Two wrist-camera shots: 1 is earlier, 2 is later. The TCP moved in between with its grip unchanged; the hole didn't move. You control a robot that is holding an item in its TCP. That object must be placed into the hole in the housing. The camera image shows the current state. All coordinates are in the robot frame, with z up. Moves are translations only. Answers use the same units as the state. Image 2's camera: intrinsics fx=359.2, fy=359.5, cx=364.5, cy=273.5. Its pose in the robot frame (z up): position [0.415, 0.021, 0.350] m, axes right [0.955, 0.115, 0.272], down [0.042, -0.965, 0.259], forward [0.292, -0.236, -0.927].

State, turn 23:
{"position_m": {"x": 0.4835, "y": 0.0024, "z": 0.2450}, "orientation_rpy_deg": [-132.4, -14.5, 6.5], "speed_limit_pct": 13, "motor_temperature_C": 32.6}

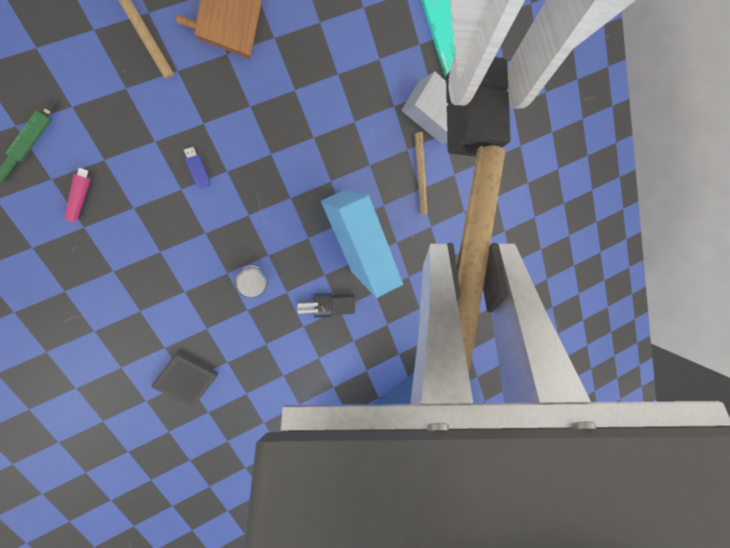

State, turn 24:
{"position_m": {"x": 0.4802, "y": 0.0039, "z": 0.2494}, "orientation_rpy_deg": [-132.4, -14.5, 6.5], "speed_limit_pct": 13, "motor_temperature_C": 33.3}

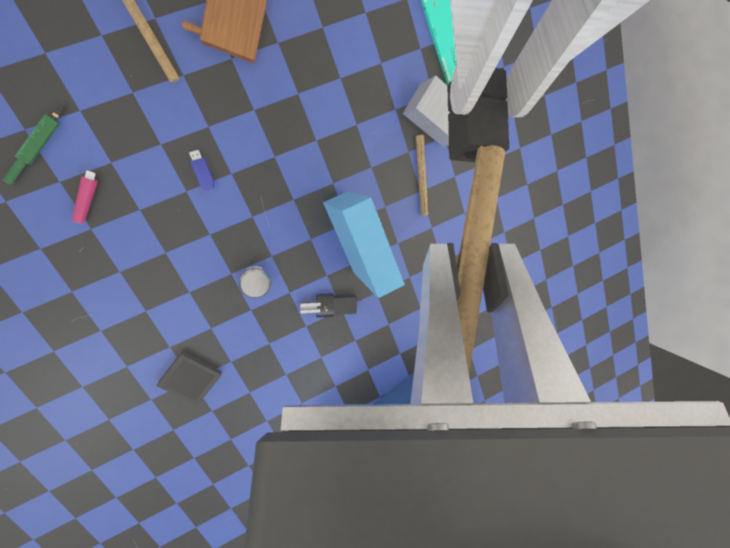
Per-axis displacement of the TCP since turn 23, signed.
{"x": -0.0033, "y": 0.0015, "z": 0.0044}

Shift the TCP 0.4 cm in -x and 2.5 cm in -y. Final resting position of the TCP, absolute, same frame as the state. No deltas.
{"x": 0.4762, "y": -0.0211, "z": 0.2494}
